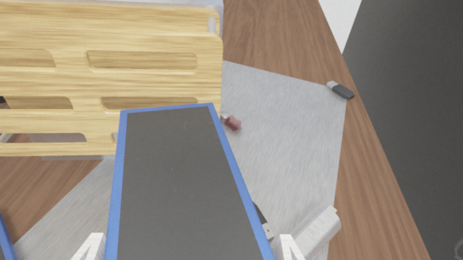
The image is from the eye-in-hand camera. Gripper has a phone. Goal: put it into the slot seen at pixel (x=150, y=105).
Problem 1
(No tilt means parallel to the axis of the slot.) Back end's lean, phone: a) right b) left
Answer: a
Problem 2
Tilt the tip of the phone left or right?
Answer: Right
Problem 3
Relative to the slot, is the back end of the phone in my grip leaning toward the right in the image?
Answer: Yes
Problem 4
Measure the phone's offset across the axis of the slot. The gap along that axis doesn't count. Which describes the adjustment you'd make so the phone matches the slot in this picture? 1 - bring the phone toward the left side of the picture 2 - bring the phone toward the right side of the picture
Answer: 1
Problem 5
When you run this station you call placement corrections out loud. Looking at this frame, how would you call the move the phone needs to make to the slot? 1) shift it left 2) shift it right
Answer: 1
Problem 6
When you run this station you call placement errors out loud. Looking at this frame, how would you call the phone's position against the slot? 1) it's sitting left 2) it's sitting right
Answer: 2
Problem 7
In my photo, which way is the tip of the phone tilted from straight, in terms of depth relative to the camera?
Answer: Away from the camera
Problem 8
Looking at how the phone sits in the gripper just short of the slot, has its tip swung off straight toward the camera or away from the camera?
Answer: Its tip has swung 7° away from the camera.
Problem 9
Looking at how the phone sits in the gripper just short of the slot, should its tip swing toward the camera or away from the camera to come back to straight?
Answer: Its tip should swing 7° toward the camera.
